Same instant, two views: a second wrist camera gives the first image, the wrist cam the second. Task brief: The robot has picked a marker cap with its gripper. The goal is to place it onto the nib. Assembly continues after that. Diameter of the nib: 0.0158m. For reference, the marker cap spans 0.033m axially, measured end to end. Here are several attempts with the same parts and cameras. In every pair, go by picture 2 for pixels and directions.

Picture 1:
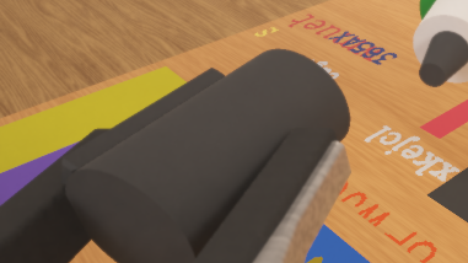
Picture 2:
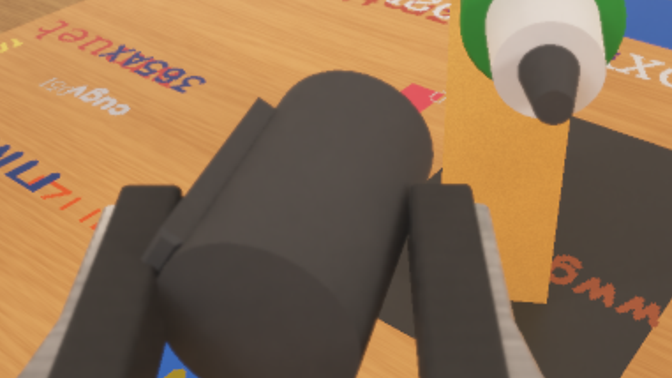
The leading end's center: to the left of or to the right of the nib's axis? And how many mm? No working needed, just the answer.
left, 23.8 mm

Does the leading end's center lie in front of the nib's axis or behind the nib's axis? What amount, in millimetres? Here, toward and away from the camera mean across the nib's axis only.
behind, 4.9 mm
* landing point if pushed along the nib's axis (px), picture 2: (355, 130)
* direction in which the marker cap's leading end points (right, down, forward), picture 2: [0.29, -0.46, 0.84]

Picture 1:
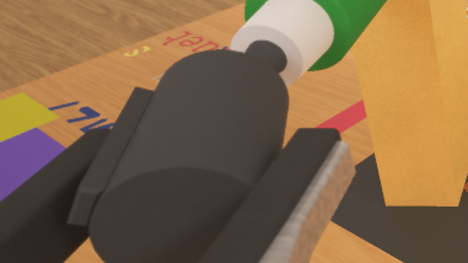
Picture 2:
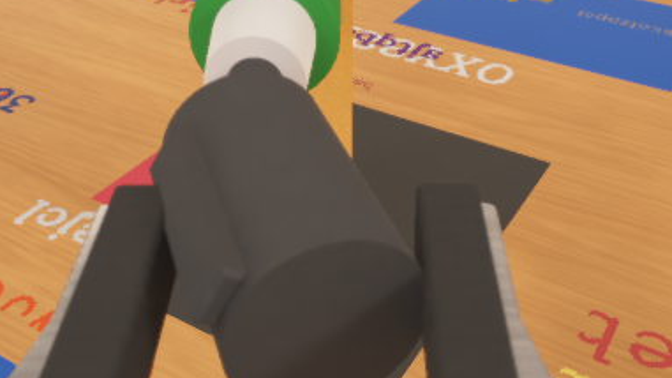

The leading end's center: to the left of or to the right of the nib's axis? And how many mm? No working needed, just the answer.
right, 0.1 mm

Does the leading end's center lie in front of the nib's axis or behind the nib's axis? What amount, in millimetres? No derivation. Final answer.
in front, 0.1 mm
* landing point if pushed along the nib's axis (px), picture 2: (249, 116)
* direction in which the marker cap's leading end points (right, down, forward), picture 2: [-0.33, -0.45, 0.83]

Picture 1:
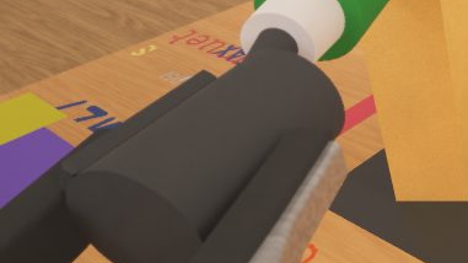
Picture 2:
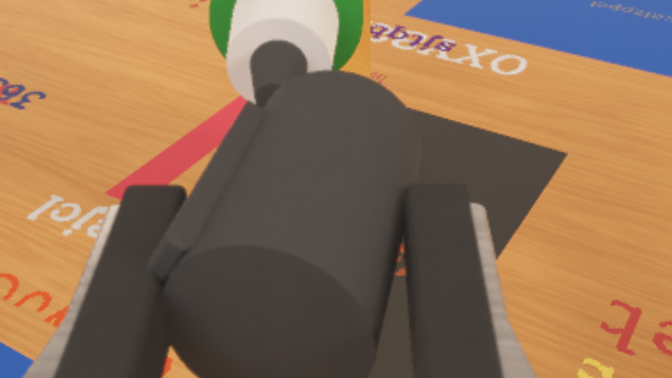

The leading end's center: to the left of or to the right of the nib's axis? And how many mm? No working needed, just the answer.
right, 8.7 mm

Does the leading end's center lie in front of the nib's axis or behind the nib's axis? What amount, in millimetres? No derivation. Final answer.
behind, 2.3 mm
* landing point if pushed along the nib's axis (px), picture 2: (340, 121)
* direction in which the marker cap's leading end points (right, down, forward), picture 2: [0.21, -0.46, 0.86]
